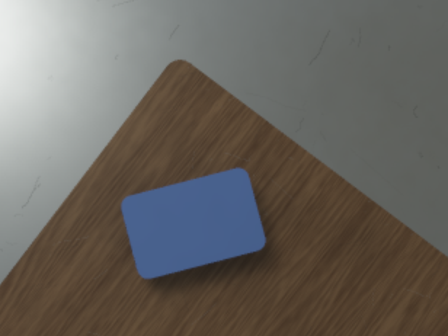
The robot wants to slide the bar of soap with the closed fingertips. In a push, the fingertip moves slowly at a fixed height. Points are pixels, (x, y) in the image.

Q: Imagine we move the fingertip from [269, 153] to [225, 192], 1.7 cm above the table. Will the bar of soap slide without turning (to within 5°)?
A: Yes
